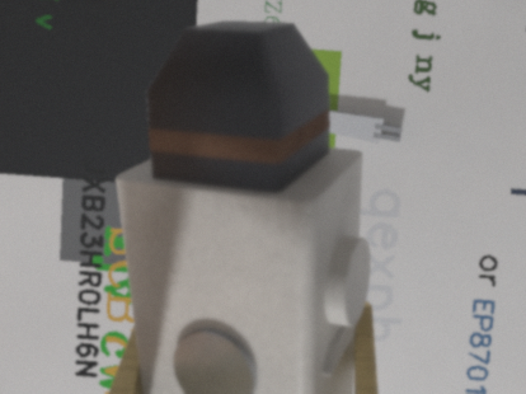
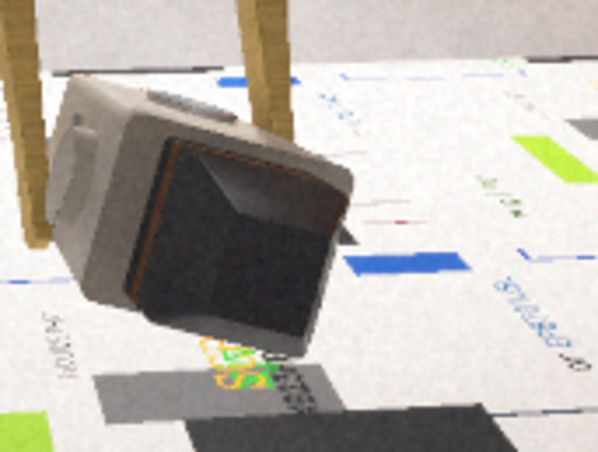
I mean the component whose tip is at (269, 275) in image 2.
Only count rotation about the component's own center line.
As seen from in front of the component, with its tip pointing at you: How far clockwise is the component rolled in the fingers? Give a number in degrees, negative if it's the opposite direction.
17
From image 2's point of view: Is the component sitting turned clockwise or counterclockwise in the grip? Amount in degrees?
Clockwise, 17 deg
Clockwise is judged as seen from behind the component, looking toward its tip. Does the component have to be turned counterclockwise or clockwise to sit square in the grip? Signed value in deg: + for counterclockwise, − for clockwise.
-17
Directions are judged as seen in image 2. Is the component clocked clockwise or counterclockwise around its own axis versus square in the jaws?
Clockwise
